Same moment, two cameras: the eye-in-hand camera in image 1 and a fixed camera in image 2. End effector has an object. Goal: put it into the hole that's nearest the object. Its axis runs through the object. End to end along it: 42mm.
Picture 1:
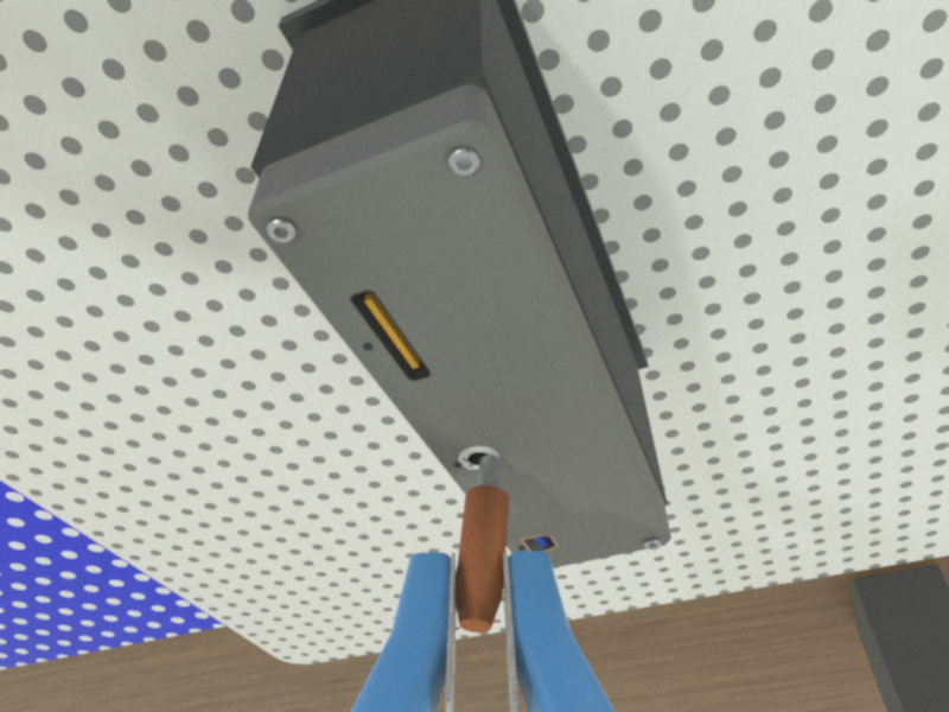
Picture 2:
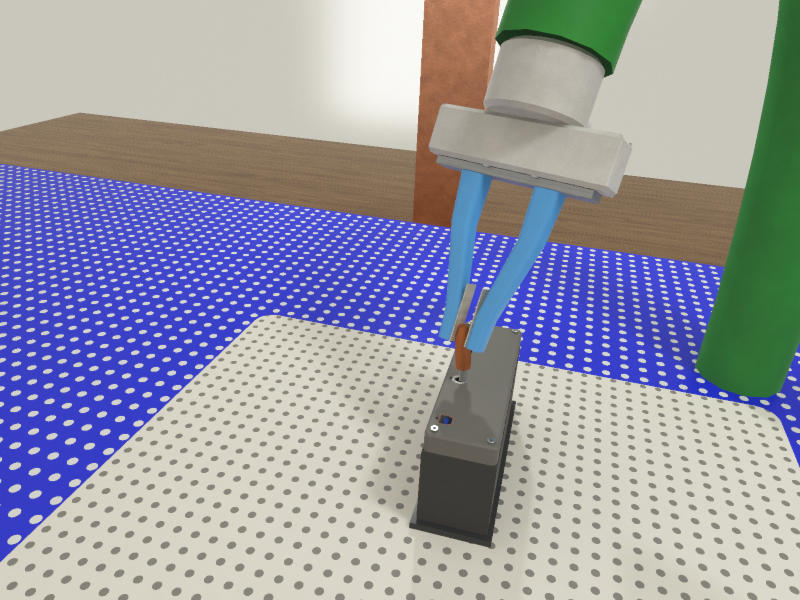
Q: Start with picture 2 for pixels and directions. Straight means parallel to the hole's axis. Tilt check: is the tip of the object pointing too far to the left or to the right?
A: right
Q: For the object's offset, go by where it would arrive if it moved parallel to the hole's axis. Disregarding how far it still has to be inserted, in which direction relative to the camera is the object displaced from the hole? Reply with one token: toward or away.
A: toward
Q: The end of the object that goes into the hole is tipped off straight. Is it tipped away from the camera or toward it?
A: toward
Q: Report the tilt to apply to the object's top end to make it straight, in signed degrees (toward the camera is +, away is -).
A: +3°
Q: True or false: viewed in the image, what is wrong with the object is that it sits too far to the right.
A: True
